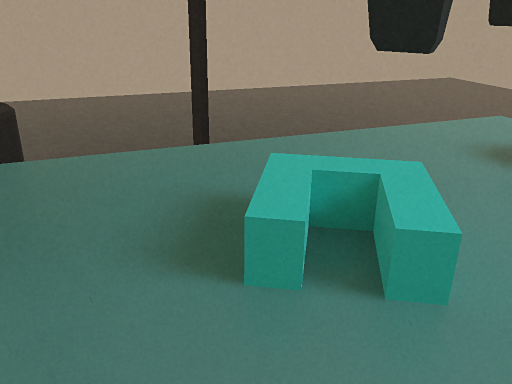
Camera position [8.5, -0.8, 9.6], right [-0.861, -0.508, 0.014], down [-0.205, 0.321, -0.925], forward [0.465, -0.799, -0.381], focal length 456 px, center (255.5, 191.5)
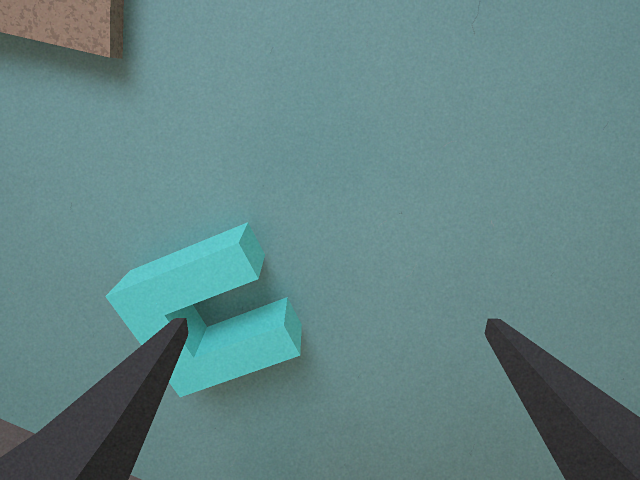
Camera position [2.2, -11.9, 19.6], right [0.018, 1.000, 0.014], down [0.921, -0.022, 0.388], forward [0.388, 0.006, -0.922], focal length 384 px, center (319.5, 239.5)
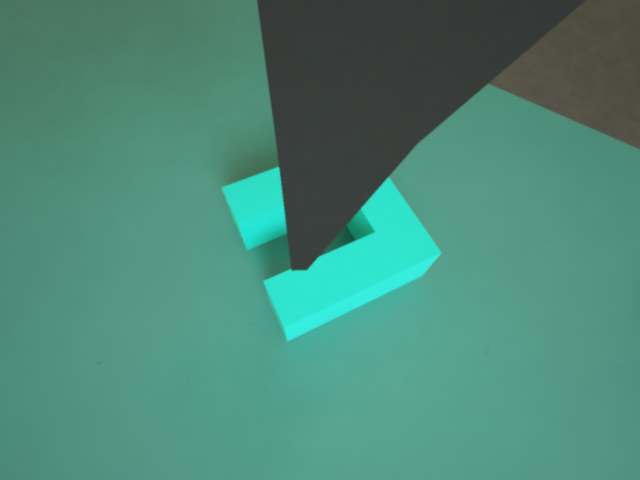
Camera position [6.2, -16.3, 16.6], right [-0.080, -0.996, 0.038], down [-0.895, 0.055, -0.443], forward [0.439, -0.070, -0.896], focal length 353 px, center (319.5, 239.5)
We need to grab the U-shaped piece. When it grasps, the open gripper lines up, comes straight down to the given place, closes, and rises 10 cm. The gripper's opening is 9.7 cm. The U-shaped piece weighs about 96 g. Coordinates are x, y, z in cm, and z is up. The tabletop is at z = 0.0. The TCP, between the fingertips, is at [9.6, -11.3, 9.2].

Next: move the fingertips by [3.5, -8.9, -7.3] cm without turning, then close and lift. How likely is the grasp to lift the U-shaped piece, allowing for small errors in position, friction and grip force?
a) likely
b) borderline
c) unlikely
a

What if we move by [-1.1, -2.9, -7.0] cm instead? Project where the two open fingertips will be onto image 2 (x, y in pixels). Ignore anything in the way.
[168, 221] and [370, 222]

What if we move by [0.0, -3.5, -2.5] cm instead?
[116, 289] and [368, 289]

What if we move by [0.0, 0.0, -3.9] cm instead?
[216, 269] and [447, 270]

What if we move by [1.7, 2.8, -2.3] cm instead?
[283, 325] and [527, 325]
